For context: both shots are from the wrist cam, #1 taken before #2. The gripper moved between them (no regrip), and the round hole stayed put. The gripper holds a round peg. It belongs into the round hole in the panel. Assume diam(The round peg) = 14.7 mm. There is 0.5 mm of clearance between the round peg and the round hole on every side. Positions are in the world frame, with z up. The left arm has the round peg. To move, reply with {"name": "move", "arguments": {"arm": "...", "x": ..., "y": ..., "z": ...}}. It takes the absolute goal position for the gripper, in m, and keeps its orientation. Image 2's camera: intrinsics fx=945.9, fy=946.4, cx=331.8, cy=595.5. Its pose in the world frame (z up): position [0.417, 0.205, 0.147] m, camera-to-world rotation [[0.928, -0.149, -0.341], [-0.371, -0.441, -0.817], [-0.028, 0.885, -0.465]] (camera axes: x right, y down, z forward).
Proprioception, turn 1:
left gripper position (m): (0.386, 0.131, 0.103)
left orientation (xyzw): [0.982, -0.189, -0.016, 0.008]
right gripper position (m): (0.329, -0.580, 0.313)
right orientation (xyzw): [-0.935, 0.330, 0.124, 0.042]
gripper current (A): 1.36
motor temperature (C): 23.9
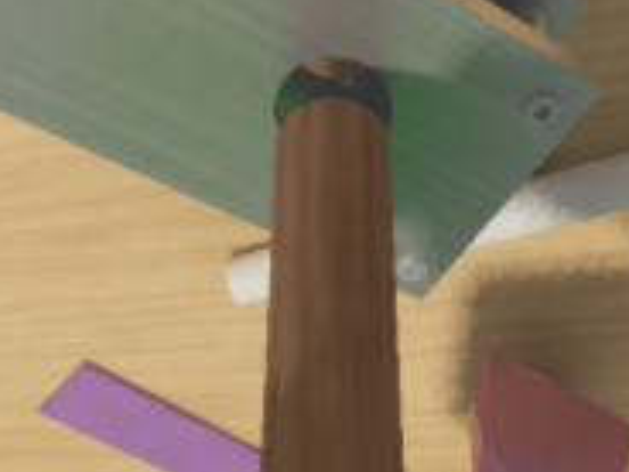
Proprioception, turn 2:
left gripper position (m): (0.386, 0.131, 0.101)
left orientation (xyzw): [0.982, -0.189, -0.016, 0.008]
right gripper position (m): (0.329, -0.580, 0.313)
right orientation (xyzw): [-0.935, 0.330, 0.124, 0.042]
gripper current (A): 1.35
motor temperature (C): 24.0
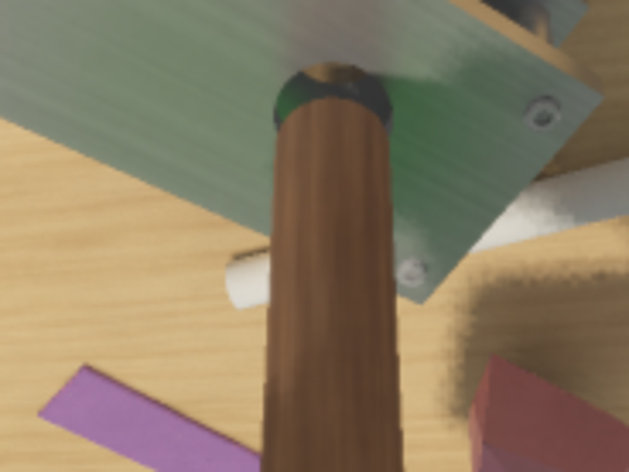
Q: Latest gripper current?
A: 1.35 A

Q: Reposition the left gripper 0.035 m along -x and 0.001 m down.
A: {"name": "move", "arguments": {"arm": "left", "x": 0.351, "y": 0.131, "z": 0.100}}
